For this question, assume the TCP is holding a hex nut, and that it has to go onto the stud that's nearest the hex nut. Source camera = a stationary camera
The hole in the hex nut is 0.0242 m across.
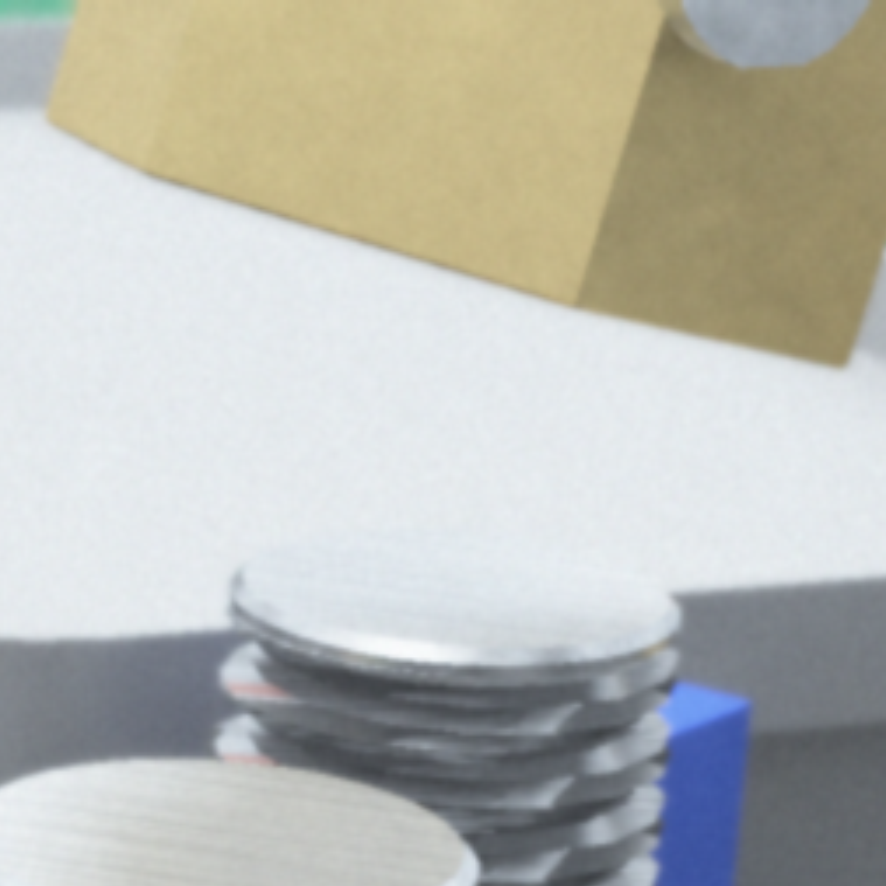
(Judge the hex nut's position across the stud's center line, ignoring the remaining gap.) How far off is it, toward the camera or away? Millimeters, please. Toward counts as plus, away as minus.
-10 mm

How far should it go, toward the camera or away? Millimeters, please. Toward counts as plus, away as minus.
+10 mm

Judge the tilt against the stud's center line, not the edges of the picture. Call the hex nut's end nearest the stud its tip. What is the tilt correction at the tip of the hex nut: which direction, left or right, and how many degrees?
Right, 13°

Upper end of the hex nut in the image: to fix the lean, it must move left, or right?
left

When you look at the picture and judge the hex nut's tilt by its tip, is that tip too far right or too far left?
The tip is too far left.

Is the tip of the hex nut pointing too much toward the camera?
Yes

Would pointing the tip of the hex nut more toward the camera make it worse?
Yes

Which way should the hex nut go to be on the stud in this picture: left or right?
right

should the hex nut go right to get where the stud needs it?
yes
